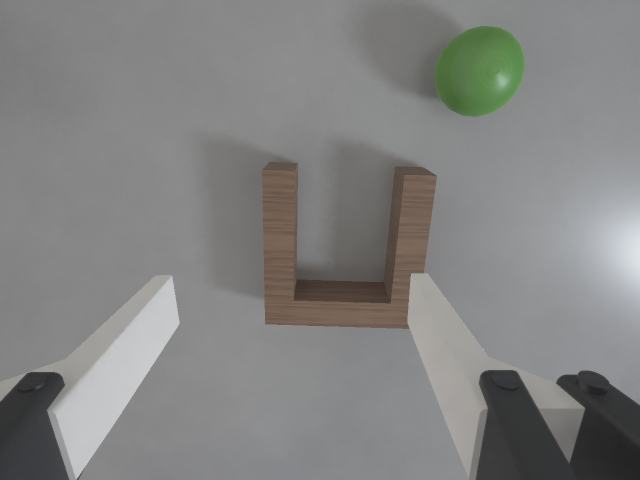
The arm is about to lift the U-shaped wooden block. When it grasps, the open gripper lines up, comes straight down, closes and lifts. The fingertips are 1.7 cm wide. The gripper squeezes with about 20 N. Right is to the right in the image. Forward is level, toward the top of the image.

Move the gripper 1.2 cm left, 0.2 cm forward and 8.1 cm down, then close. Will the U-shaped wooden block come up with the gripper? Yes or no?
No
